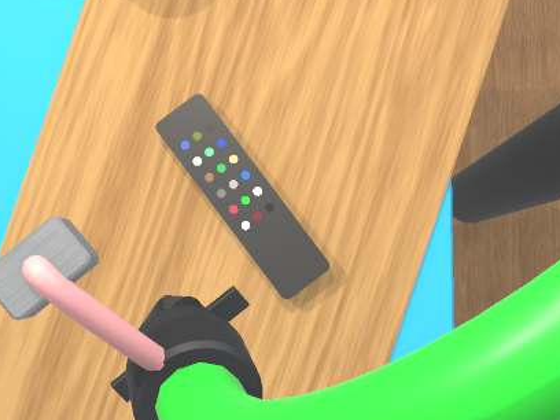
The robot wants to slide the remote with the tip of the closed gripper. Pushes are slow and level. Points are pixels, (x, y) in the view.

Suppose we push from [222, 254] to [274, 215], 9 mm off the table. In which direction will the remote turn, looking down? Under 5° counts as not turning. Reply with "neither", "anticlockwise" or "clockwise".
anticlockwise
